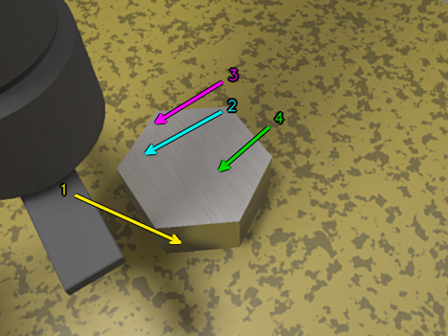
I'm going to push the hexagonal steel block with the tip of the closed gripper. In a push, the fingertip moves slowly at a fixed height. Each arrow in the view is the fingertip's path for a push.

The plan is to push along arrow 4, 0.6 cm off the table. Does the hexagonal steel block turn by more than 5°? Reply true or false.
false
